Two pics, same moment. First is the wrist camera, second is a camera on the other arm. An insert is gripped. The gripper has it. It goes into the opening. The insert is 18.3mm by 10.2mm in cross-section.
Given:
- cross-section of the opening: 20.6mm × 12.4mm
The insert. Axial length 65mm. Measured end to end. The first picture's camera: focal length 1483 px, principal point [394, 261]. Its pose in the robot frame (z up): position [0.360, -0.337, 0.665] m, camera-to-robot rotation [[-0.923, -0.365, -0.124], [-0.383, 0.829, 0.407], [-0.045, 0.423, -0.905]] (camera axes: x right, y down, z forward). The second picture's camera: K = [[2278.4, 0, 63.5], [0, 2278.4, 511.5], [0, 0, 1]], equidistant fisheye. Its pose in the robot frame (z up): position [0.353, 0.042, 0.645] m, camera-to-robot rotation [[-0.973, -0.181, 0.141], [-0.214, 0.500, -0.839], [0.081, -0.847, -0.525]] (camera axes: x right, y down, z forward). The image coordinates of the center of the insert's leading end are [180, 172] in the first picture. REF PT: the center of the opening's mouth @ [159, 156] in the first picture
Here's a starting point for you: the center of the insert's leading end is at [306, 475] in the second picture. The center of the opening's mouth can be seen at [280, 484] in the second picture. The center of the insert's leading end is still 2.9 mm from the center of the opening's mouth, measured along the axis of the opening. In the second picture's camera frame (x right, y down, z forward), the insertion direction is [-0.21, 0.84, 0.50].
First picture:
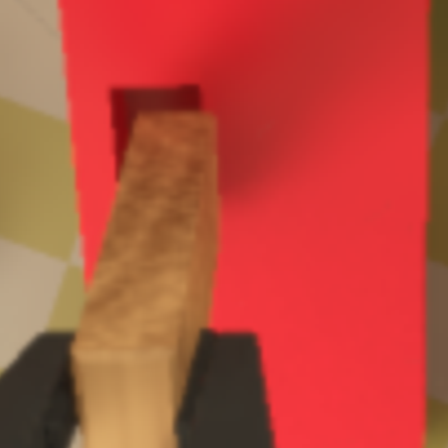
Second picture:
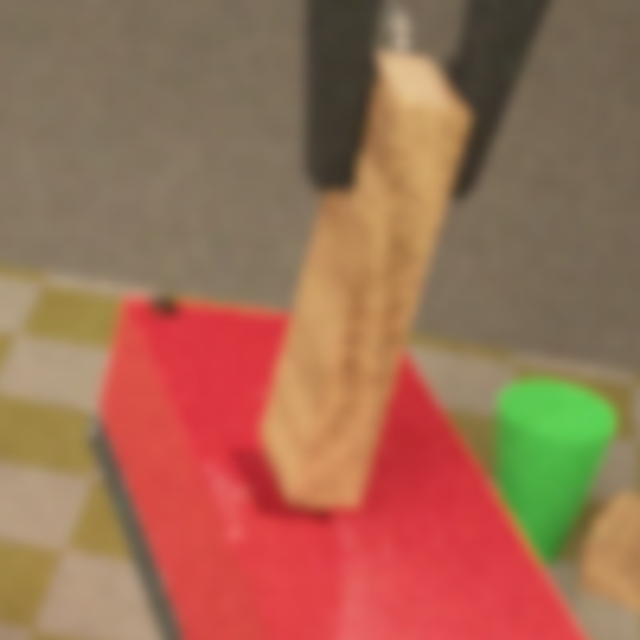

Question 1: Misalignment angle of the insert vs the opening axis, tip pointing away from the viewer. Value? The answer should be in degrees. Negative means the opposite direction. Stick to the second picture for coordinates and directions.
+3
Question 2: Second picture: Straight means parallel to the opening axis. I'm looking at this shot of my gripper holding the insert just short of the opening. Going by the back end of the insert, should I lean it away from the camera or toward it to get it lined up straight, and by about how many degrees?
Away from the camera, 3°
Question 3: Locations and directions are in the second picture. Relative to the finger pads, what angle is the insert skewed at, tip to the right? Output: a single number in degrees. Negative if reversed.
-3
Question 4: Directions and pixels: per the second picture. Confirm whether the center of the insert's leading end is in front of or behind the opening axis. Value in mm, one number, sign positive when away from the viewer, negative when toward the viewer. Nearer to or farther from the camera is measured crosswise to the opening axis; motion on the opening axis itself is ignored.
-0.1
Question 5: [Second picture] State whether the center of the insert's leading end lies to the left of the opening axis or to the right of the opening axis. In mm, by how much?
right, 3.3 mm
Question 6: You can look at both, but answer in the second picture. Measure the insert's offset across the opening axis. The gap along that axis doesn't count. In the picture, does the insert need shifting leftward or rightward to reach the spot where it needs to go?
It needs shifting leftward.
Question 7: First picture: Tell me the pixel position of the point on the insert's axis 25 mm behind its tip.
[165, 254]
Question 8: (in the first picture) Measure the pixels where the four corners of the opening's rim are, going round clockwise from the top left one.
[108, 87], [200, 84], [208, 223], [120, 226]
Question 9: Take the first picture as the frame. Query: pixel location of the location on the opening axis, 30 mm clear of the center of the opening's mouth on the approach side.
[144, 245]
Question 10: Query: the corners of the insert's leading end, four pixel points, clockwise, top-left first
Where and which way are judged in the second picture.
[265, 443], [318, 446], [348, 508], [293, 504]
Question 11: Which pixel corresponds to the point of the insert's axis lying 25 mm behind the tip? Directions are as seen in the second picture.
[347, 329]
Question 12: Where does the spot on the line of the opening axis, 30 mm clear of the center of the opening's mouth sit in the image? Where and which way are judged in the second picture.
[332, 307]
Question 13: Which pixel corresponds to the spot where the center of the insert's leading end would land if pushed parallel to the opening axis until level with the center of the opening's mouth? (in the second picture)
[301, 491]
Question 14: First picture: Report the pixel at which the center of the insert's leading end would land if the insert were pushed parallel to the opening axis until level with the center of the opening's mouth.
[181, 165]
